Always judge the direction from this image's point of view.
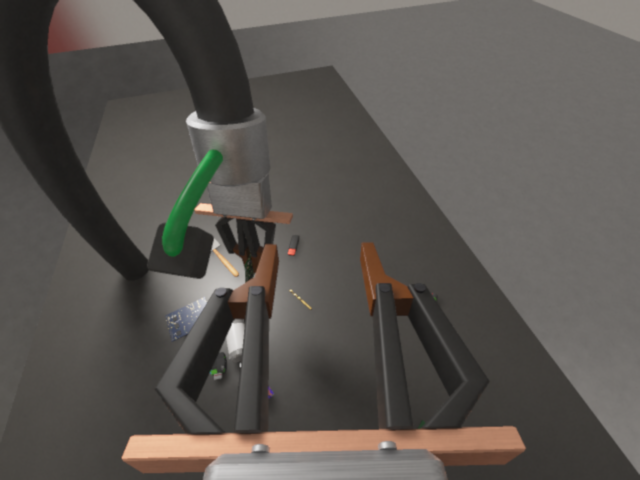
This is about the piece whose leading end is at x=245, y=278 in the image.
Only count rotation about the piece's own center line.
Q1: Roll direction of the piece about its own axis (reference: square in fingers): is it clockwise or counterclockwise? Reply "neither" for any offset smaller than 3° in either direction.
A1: clockwise
